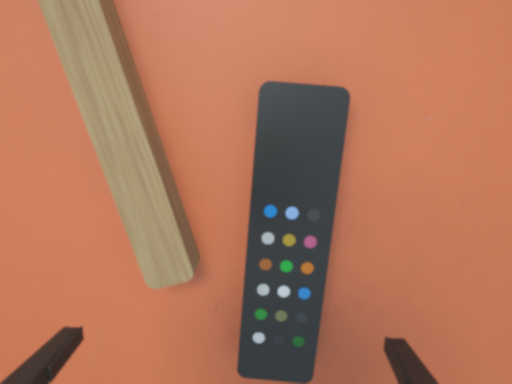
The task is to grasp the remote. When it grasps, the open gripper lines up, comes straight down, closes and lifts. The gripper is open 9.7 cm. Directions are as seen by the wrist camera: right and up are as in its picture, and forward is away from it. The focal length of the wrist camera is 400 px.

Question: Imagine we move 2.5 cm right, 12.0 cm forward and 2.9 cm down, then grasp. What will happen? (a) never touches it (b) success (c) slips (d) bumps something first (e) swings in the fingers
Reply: b
